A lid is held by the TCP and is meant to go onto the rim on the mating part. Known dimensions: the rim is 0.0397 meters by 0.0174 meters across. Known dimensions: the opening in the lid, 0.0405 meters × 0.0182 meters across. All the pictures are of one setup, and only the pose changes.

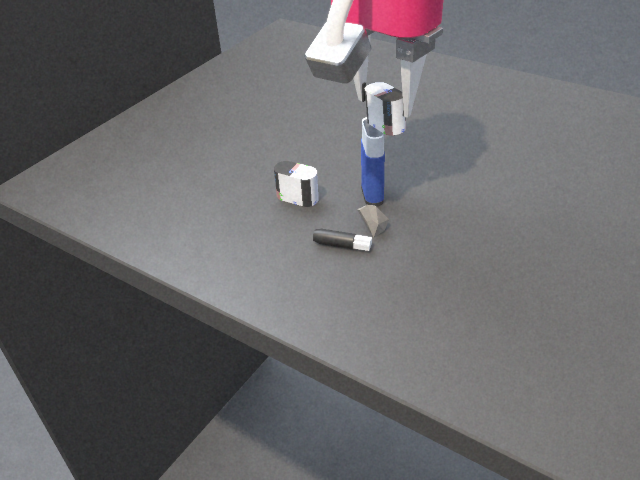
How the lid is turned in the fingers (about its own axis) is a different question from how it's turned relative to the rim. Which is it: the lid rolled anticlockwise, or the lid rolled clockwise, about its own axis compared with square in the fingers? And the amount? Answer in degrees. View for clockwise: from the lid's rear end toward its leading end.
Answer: clockwise, 19.1 degrees
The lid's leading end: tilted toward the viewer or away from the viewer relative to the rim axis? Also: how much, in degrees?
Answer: toward, 2.8 degrees
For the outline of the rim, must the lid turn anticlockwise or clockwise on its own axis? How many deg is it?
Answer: clockwise, 24.1 degrees
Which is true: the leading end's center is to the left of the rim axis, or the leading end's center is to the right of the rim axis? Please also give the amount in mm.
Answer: right, 13 mm
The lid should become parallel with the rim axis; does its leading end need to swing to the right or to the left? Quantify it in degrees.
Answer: left, 4.2 degrees
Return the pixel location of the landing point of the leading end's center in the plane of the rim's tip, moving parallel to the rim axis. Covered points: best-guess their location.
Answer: (386, 127)
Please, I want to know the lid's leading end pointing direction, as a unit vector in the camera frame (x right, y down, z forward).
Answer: [0.12, 0.79, 0.61]
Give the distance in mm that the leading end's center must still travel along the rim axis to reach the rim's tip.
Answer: 2 mm

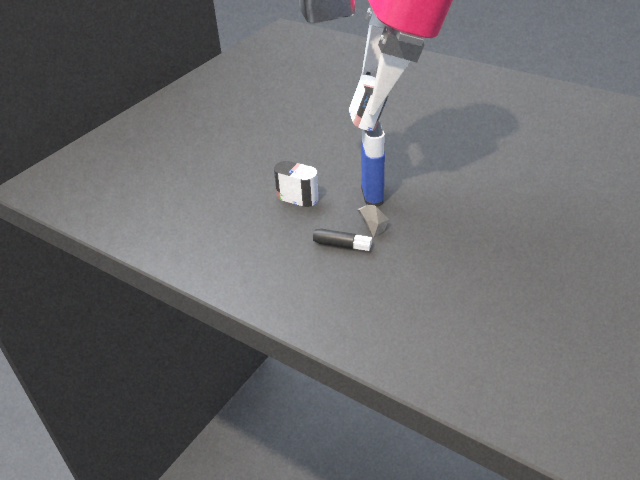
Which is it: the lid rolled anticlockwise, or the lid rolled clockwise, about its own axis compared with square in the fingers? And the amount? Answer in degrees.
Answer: 0.0 degrees
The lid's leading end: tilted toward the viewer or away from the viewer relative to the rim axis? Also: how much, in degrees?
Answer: toward, 4.6 degrees
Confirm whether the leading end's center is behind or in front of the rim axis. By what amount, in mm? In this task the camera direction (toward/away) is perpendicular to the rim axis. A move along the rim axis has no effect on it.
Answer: behind, 9 mm
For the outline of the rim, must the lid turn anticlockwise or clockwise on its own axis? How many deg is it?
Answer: 0.0 degrees
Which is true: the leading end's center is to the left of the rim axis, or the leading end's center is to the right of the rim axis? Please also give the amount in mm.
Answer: left, 10 mm
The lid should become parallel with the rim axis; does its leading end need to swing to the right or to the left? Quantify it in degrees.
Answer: right, 19.9 degrees
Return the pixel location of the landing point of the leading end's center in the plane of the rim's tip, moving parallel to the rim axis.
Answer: (361, 122)
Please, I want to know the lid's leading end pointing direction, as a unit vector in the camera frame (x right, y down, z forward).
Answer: [-0.30, 0.76, 0.58]
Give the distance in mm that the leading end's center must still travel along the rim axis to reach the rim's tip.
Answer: 4 mm

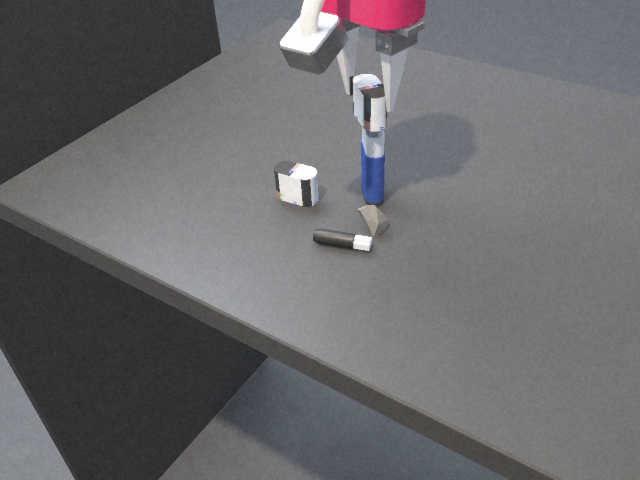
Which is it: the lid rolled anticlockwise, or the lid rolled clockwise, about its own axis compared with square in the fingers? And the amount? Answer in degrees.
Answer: clockwise, 26.9 degrees
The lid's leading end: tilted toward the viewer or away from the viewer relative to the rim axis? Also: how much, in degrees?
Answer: away, 1.7 degrees
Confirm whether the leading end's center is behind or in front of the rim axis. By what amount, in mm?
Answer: in front, 5 mm
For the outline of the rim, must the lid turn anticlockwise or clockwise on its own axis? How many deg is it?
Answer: clockwise, 11.0 degrees
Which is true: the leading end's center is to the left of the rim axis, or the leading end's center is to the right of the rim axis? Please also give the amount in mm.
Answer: left, 3 mm
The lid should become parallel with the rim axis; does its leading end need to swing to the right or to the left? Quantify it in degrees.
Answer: right, 0.3 degrees
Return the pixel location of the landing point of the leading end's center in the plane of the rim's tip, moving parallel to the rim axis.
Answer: (369, 130)
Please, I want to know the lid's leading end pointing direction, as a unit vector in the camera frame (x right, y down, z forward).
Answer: [0.04, 0.74, 0.67]
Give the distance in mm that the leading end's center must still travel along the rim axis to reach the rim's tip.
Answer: 12 mm

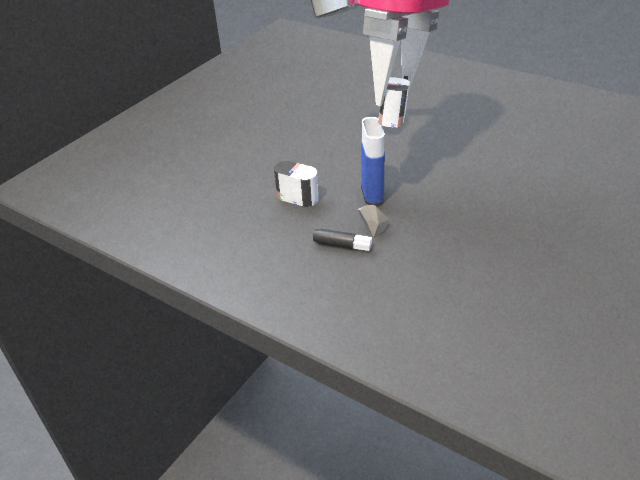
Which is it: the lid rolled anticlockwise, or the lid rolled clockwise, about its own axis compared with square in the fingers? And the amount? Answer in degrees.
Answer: anticlockwise, 23.2 degrees
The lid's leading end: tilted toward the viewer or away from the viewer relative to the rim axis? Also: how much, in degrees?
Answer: toward, 12.2 degrees
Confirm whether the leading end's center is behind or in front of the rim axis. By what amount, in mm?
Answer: behind, 4 mm
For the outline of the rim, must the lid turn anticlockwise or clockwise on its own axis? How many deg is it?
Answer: anticlockwise, 17.4 degrees
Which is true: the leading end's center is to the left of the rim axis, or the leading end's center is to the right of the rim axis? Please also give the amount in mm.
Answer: right, 17 mm
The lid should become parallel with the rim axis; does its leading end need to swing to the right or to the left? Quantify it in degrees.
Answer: right, 5.8 degrees
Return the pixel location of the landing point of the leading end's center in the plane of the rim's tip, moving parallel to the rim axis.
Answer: (391, 125)
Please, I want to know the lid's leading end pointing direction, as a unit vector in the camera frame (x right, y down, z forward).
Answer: [-0.07, 0.87, 0.48]
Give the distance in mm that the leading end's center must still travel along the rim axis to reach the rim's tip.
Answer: 6 mm

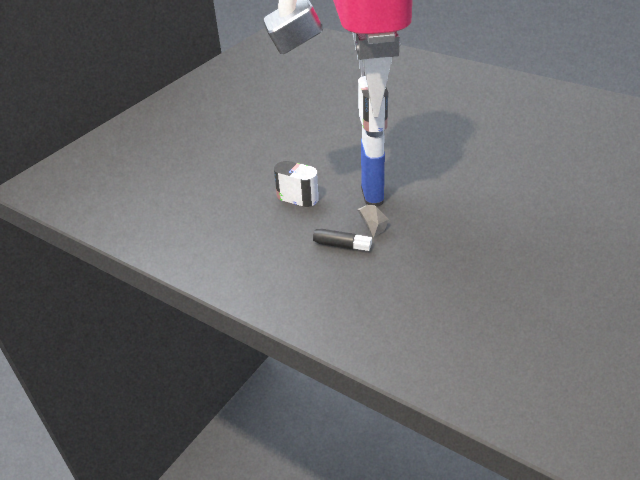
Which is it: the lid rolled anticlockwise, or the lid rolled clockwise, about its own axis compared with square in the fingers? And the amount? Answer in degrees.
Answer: 0.0 degrees
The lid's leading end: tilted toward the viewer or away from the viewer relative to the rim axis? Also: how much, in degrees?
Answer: 0.0 degrees
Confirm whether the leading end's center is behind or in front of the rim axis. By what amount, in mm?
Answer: 0 mm
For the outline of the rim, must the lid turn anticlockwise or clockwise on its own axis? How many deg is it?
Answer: 0.0 degrees
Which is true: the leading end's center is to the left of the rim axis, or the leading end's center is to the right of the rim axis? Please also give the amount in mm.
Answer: 0 mm
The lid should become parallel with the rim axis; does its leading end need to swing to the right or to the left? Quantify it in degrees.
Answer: 0.0 degrees
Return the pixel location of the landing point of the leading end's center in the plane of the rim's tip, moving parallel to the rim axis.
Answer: (372, 127)
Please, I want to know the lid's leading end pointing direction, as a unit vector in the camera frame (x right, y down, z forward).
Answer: [0.05, 0.76, 0.65]
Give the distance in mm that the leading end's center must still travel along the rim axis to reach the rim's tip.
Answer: 8 mm

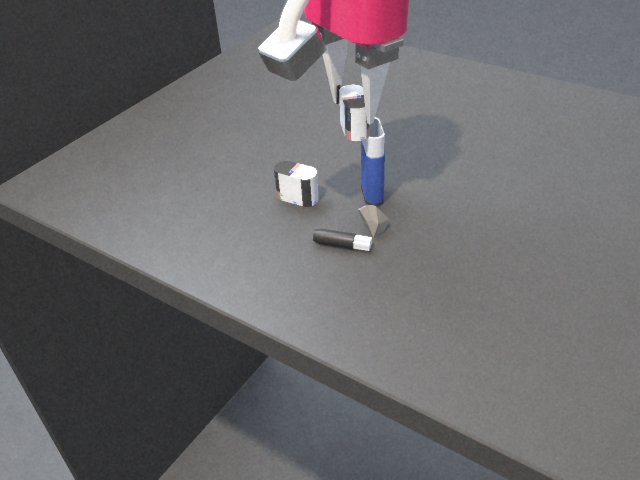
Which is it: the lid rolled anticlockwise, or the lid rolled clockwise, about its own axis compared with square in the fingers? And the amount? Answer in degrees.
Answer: clockwise, 27.8 degrees
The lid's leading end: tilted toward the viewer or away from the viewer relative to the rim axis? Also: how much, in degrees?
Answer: 0.0 degrees
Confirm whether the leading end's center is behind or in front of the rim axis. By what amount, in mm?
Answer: in front, 2 mm
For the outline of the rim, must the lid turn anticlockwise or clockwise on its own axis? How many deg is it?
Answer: clockwise, 2.6 degrees
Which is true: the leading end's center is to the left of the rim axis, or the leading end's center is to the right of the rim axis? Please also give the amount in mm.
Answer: left, 17 mm
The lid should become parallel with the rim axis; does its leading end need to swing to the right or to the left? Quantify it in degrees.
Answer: 0.0 degrees
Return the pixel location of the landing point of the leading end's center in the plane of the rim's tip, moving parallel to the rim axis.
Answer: (354, 128)
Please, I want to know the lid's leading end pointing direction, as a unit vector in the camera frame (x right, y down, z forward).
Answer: [0.05, 0.76, 0.65]
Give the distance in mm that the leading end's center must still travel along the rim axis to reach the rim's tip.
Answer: 0 mm

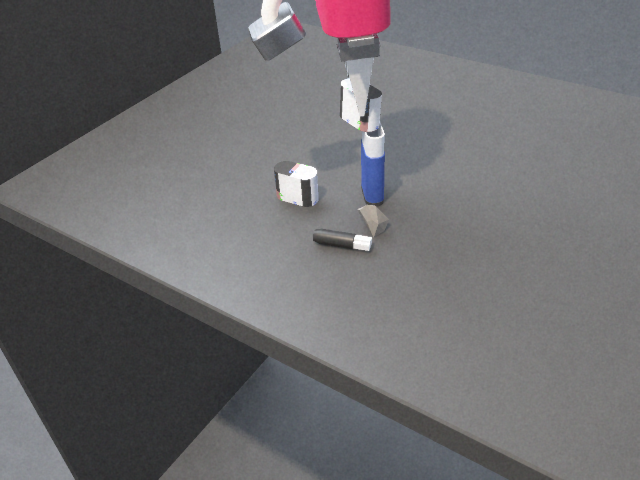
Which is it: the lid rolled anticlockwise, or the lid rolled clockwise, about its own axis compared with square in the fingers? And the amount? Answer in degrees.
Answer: anticlockwise, 30.9 degrees
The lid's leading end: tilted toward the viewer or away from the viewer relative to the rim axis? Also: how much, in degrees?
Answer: toward, 0.7 degrees
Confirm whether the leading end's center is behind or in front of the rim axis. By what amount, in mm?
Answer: behind, 11 mm
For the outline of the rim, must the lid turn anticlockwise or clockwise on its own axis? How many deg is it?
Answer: clockwise, 30.9 degrees
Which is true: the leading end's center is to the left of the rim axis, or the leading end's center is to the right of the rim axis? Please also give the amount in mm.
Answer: left, 13 mm
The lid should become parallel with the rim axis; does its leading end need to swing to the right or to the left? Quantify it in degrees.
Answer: right, 3.7 degrees
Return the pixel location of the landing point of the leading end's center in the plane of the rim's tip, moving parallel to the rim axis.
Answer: (359, 121)
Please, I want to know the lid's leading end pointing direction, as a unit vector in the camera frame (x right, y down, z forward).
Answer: [-0.02, 0.76, 0.65]
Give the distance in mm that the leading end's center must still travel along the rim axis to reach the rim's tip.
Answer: 1 mm
